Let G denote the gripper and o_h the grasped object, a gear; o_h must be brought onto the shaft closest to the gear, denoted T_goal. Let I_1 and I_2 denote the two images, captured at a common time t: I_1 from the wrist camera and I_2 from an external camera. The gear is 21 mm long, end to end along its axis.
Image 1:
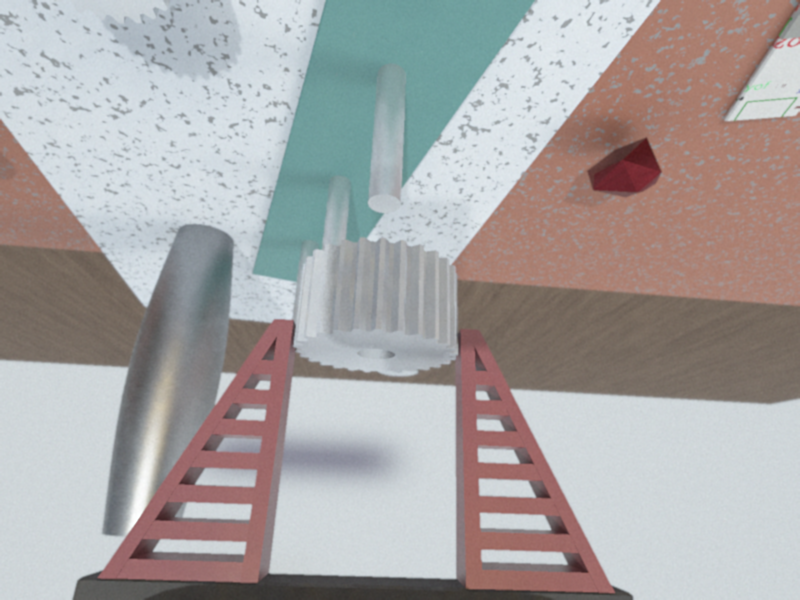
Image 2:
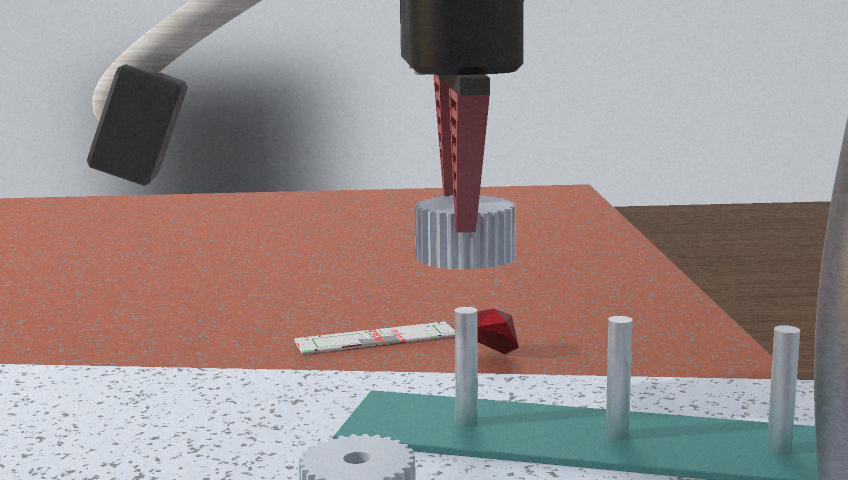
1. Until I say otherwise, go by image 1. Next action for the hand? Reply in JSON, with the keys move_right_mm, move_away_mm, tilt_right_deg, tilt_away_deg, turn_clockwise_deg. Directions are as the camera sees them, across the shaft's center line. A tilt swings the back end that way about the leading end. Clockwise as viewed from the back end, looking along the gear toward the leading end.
{"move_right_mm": 0.0, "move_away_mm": 0.0, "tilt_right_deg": 0, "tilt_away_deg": 0, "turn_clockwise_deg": 0}
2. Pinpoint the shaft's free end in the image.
[384, 203]
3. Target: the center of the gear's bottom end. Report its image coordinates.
[380, 275]
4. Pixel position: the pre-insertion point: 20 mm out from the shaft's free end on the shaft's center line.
[380, 268]
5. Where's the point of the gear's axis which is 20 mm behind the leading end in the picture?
[376, 349]
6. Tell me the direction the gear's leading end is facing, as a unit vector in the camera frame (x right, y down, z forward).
[0.03, -0.93, 0.37]
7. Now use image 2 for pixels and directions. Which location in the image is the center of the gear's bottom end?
[465, 257]
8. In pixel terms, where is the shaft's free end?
[465, 310]
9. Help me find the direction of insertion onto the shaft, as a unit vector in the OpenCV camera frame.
[0.02, 0.97, 0.23]
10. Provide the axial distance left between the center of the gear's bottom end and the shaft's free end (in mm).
22 mm
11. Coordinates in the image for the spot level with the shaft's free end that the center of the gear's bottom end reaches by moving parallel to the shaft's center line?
[465, 310]
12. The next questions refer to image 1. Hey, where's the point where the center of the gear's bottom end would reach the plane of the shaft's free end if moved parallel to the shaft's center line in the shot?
[384, 204]
